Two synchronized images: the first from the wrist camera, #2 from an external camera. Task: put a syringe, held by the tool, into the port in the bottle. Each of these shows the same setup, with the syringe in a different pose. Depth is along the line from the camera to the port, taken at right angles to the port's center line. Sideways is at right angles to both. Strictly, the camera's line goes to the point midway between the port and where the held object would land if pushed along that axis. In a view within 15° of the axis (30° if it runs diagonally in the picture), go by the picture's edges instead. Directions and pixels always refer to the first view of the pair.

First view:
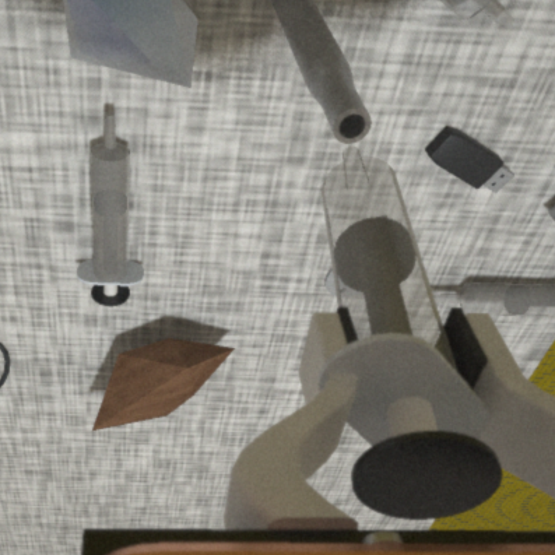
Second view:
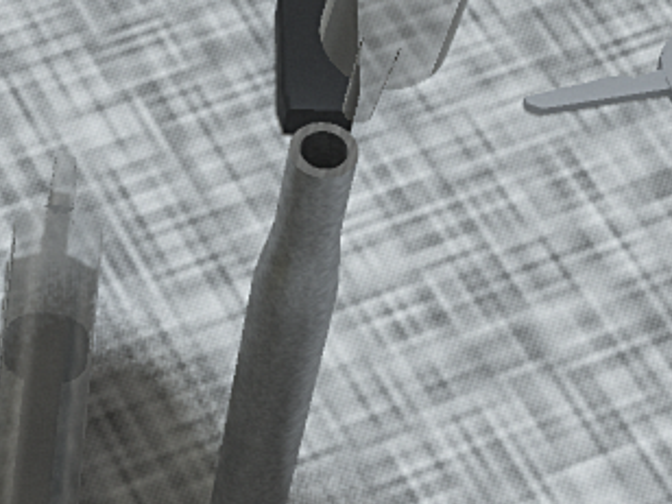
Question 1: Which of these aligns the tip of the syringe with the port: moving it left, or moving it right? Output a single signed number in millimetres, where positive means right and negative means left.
3
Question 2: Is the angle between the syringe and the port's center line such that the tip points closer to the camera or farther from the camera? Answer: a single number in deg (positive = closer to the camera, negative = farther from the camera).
-4
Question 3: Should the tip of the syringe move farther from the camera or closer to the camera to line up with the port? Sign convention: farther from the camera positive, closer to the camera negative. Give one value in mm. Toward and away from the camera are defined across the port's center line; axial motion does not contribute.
-2
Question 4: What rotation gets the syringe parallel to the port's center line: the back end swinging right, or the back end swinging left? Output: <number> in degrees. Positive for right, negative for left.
5
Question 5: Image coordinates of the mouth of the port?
(352, 126)
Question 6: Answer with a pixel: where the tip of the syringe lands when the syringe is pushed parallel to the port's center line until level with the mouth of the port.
(343, 137)
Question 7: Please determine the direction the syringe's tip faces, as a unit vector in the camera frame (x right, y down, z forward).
[0.11, -0.68, 0.72]

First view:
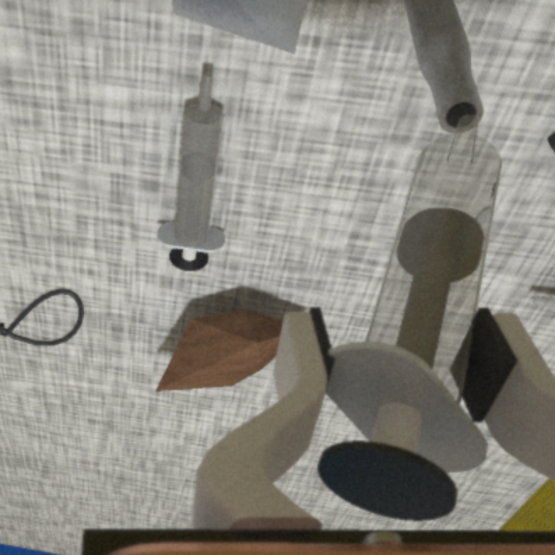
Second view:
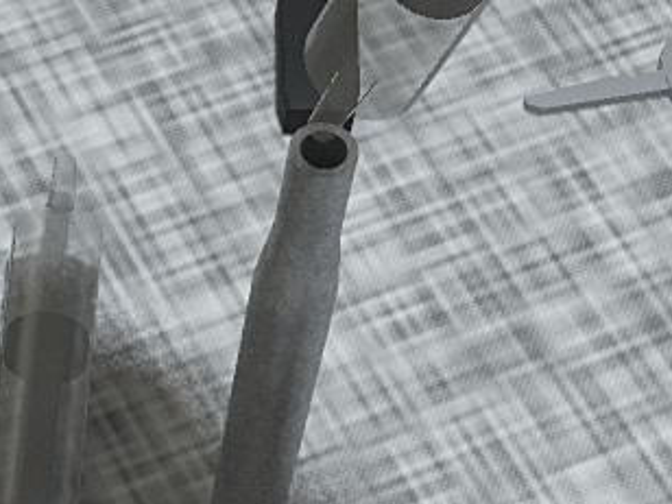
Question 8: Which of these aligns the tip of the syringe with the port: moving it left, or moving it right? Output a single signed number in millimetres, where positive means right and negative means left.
-1
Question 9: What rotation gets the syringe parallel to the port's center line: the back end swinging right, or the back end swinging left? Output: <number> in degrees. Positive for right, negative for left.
15
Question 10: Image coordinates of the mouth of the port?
(460, 115)
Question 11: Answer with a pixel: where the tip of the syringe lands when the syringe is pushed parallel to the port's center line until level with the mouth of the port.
(465, 114)
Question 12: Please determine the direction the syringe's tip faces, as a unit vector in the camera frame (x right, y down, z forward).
[0.40, -0.74, 0.54]

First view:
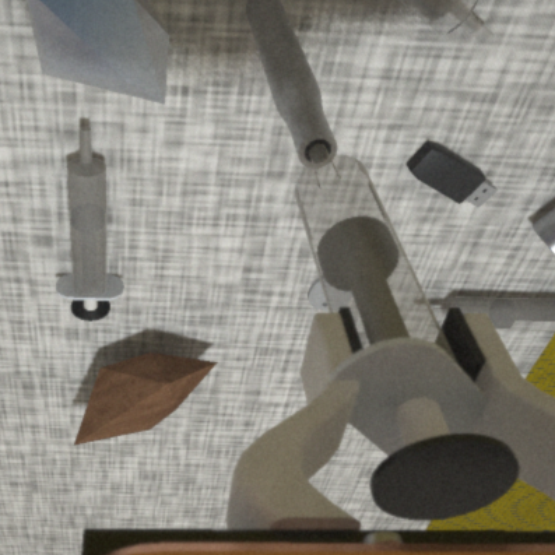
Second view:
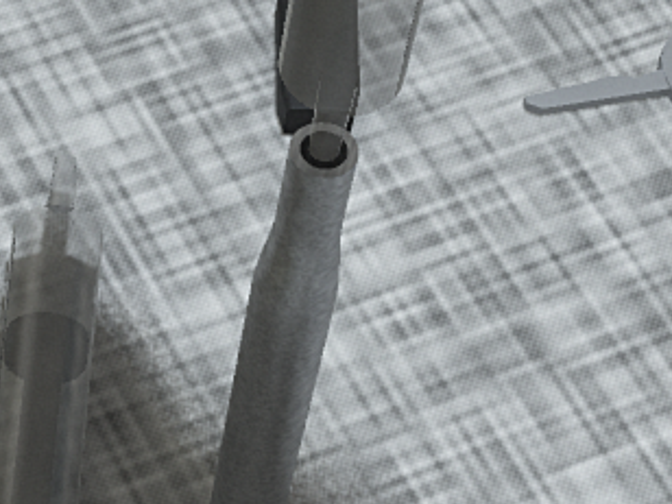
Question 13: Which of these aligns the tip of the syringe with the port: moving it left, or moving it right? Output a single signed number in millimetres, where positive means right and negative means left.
0
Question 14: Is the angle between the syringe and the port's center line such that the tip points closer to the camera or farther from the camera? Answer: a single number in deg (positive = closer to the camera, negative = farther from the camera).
0
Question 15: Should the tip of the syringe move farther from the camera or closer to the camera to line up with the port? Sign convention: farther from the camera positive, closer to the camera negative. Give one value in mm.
0
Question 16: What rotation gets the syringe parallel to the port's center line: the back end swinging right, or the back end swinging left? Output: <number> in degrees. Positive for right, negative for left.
0
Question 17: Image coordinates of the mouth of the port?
(317, 151)
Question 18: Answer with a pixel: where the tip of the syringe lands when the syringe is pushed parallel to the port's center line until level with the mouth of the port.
(317, 151)
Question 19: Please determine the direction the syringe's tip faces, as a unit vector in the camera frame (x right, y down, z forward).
[0.00, -0.69, 0.72]

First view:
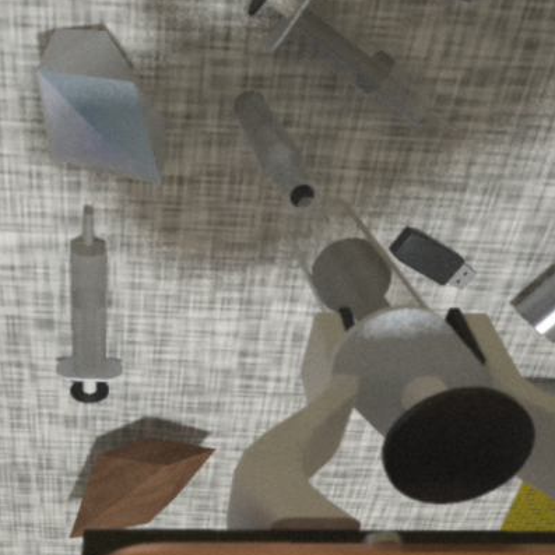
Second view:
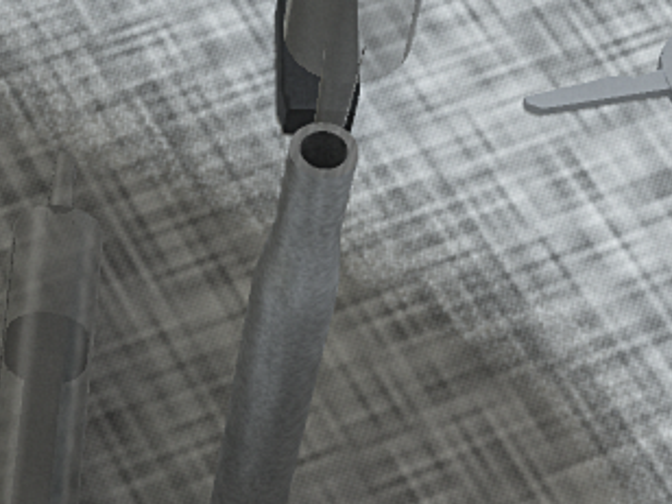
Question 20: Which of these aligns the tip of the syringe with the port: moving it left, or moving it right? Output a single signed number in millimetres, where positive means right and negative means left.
0
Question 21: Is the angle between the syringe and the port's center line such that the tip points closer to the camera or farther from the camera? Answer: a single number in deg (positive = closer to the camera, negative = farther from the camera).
0
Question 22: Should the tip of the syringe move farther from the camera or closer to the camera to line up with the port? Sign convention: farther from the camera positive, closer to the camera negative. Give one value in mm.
0
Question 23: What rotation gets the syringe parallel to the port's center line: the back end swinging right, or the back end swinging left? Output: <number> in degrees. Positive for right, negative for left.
-1
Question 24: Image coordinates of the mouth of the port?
(302, 196)
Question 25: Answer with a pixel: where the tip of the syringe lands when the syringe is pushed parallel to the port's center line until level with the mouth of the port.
(301, 195)
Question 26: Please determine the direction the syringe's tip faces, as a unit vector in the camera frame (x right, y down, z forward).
[-0.01, -0.52, 0.85]

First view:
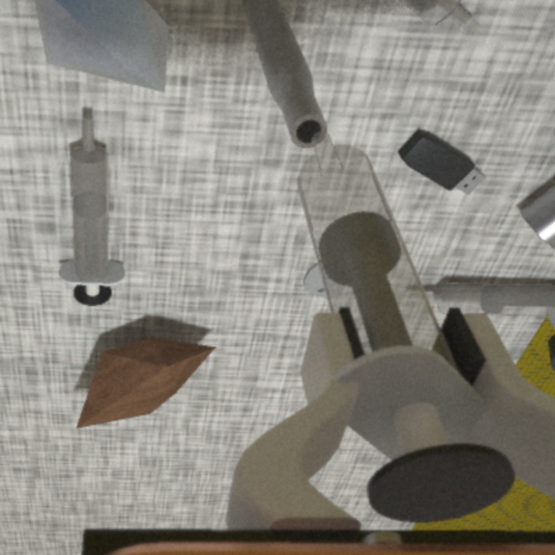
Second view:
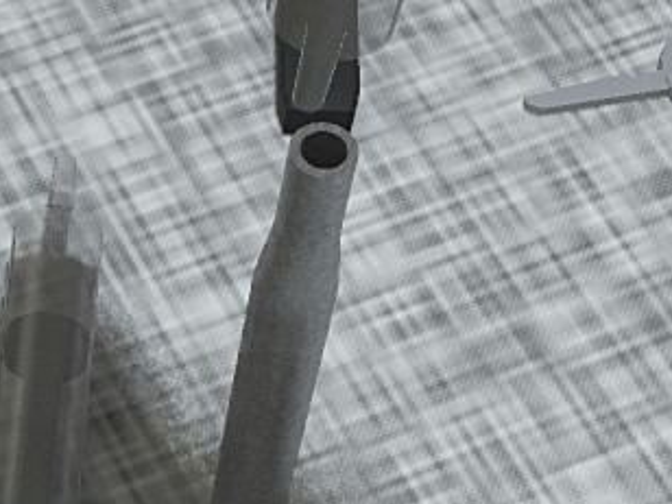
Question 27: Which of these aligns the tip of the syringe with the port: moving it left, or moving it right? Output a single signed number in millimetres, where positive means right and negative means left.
-2
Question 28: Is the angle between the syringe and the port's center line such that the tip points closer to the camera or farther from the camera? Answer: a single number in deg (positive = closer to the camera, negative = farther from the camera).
3
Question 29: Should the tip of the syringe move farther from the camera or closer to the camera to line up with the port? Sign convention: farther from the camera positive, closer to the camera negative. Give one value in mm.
5
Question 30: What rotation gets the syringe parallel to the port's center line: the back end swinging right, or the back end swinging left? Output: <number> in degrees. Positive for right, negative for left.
2
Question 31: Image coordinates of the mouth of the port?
(308, 131)
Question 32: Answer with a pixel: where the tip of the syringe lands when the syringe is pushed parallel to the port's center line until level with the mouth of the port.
(311, 115)
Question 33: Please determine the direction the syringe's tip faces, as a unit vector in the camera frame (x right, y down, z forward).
[0.00, -0.73, 0.68]
